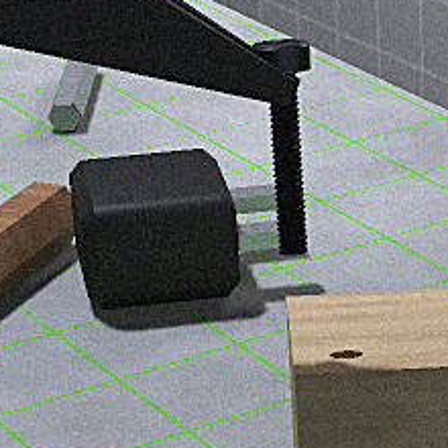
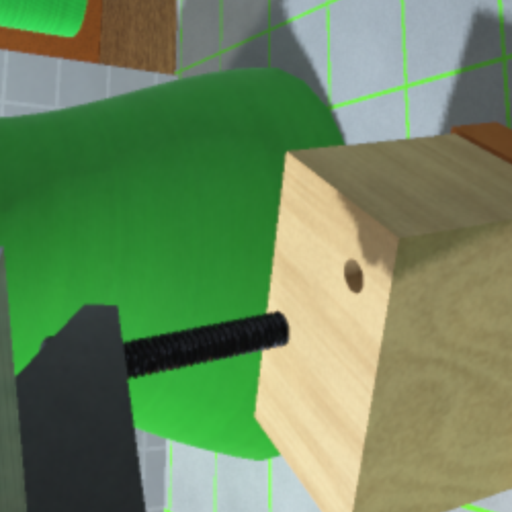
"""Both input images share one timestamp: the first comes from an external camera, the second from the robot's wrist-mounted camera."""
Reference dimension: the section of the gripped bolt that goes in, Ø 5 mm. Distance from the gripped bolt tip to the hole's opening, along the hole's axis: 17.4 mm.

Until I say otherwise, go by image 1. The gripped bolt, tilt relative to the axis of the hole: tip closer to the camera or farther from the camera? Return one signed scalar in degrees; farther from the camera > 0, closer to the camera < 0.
1
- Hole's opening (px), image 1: x=346, y=354
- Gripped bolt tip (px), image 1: x=293, y=252
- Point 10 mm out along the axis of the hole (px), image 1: x=343, y=295
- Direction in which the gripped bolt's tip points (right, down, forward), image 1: [0.06, 0.93, 0.36]
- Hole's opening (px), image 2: x=353, y=276
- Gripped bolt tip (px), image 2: x=281, y=328
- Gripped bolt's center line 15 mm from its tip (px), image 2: x=185, y=348
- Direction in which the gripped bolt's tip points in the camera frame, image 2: [0.90, -0.05, 0.44]
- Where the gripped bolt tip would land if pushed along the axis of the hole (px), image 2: x=382, y=307
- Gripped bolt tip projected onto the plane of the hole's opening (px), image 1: x=298, y=356
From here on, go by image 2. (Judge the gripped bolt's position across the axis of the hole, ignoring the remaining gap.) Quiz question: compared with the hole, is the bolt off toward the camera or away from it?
Toward it
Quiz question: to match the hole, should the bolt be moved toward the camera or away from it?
Away from it
